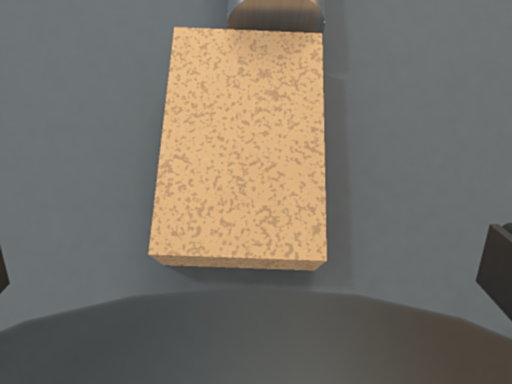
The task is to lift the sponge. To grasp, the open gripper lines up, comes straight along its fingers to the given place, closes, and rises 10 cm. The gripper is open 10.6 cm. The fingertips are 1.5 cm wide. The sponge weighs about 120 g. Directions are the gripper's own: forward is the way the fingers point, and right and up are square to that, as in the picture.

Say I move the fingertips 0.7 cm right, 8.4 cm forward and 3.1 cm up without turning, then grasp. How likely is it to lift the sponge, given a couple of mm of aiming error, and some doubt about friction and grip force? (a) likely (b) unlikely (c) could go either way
c
